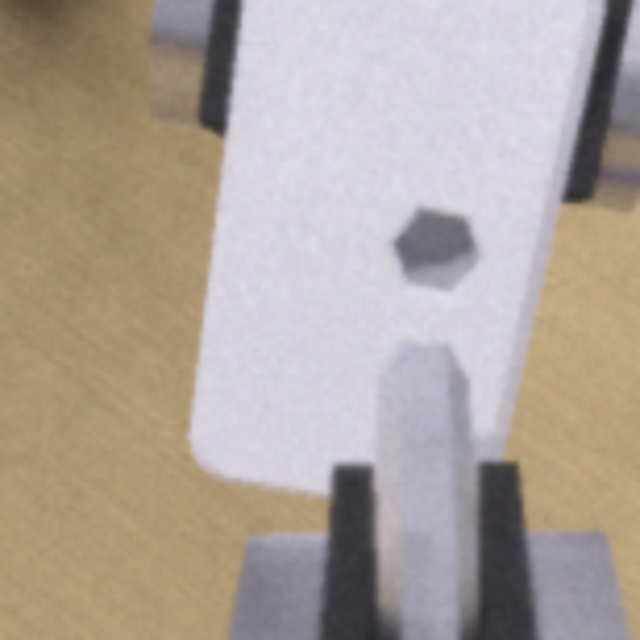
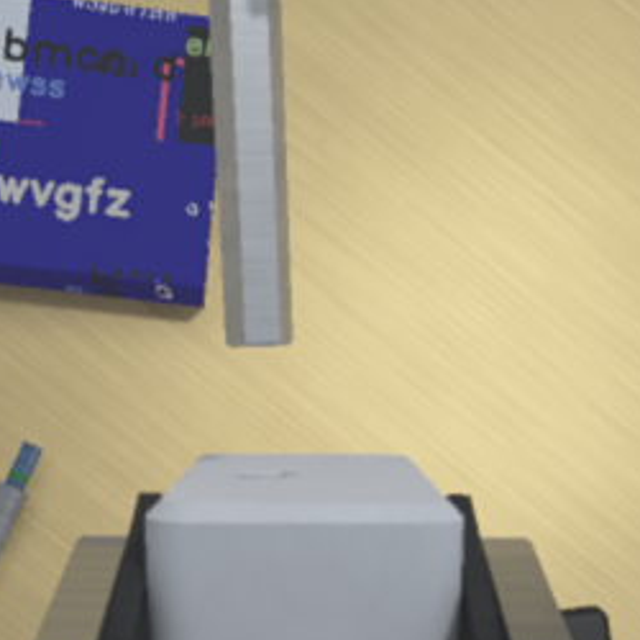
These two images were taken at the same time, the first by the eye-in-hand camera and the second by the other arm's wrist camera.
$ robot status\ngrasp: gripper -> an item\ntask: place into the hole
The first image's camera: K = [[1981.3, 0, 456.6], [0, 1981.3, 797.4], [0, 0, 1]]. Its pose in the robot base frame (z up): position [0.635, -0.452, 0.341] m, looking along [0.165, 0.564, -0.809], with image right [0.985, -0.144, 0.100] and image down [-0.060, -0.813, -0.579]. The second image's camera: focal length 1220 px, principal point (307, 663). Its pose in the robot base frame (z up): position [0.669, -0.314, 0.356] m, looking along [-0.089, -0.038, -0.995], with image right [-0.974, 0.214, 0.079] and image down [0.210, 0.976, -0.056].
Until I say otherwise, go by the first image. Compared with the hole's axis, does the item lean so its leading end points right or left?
Left
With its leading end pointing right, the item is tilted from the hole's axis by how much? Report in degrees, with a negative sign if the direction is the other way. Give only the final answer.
-2
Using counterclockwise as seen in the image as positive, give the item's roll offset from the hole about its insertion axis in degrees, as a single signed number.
9
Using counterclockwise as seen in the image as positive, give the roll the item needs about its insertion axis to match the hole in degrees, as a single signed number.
-9
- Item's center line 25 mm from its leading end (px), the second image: (247, 54)
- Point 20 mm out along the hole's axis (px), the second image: (259, 245)
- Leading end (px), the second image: (259, 346)
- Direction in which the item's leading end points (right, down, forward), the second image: [0.03, 0.97, 0.25]
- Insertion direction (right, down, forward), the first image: [0.02, -0.59, 0.81]
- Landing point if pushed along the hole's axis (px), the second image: (260, 468)
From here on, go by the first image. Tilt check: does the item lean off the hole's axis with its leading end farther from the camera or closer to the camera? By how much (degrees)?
0°
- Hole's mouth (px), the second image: (260, 474)
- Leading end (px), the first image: (423, 376)
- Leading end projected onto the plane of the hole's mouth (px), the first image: (428, 313)
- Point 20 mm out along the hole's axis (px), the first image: (429, 367)
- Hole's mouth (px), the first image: (436, 254)
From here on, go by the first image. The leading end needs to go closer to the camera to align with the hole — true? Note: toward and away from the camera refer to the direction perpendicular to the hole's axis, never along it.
Yes
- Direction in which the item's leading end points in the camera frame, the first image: [-0.02, -0.60, 0.80]
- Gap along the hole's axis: 11.3 mm
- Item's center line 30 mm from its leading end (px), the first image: (427, 595)
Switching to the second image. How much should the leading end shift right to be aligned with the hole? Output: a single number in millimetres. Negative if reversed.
0.0
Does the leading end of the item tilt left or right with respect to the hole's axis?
Right
